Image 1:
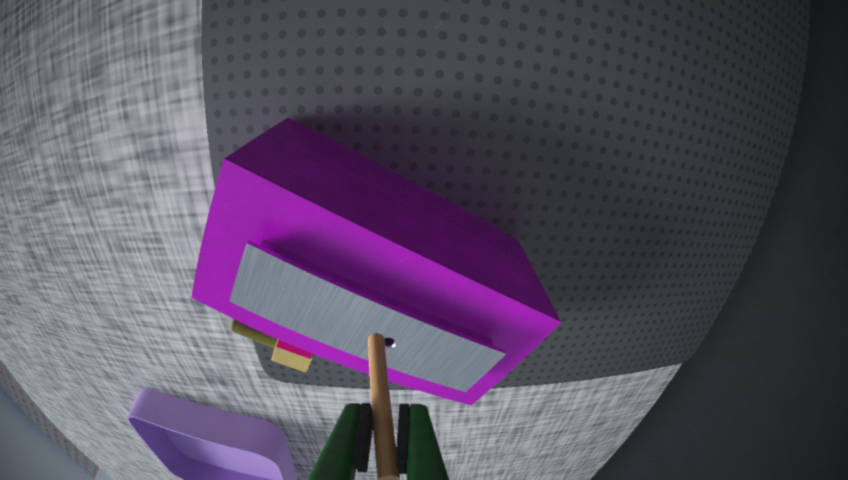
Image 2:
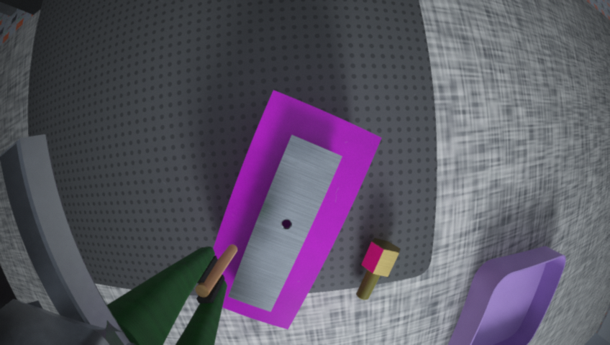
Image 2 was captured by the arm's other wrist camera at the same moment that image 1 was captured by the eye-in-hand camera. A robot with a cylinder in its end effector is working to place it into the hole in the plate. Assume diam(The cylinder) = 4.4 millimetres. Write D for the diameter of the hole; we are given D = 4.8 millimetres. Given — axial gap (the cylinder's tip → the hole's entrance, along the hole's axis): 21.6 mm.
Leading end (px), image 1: [376, 338]
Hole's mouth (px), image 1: [388, 343]
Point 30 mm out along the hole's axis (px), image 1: [385, 413]
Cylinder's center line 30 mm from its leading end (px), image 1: [384, 436]
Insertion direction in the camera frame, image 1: [-0.05, -0.50, 0.87]
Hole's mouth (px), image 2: [286, 224]
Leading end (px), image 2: [232, 249]
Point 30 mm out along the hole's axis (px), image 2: [284, 248]
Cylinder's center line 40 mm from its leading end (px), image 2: [202, 290]
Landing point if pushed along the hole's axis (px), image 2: [241, 231]
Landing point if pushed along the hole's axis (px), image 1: [379, 290]
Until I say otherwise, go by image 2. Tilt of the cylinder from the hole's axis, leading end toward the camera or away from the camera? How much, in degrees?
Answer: Away, 5 degrees
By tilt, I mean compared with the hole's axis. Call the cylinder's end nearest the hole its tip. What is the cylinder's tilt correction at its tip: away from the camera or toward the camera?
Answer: The tip needs 5° toward the camera.
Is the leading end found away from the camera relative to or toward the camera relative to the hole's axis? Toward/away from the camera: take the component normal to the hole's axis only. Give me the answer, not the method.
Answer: Away
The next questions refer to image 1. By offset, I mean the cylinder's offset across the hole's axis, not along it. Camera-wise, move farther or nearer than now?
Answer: Farther
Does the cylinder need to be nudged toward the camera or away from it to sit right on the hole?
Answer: Away from it
